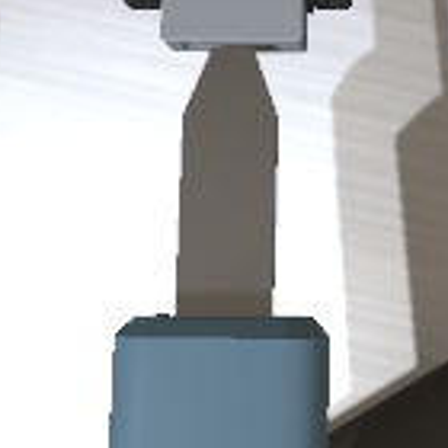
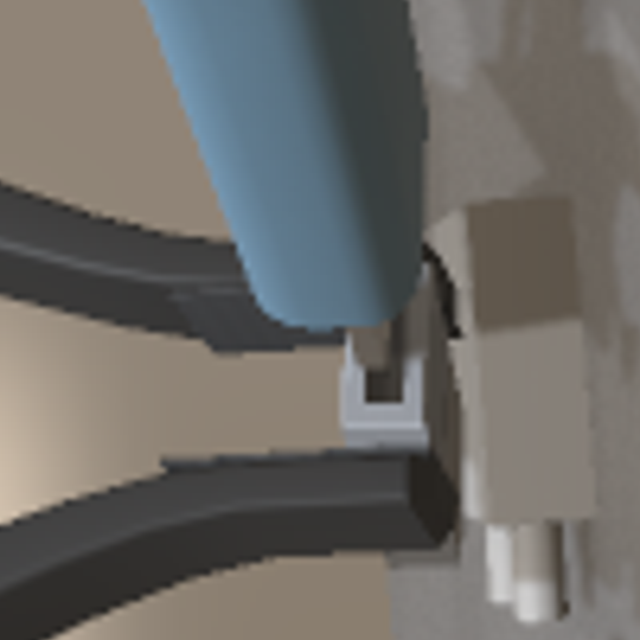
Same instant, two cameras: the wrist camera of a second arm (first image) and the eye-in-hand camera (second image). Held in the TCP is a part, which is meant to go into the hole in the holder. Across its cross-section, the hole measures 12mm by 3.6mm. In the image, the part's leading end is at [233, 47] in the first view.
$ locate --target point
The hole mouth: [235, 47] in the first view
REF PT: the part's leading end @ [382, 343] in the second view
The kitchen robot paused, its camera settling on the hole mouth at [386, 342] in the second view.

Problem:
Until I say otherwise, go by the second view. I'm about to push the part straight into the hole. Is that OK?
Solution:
Yes. It's lined up and straight, so slide it straight in.
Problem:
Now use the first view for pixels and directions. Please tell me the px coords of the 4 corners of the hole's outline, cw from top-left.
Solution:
[181, 43], [285, 44], [288, 50], [186, 49]
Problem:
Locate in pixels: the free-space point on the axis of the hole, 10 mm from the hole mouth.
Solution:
[232, 132]
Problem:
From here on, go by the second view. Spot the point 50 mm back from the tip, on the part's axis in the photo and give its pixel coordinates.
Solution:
[312, 89]
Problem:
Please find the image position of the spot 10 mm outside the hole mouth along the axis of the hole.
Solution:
[375, 299]
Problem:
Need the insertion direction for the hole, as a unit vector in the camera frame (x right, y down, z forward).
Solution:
[0.06, 0.50, 0.87]
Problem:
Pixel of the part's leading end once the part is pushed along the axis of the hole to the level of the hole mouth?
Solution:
[382, 343]
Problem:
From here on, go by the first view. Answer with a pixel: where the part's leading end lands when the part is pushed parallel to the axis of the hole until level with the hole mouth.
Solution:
[233, 46]
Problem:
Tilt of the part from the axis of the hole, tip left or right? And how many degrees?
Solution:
0°
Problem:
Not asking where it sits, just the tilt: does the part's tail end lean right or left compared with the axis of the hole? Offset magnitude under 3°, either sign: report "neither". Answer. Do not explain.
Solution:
neither
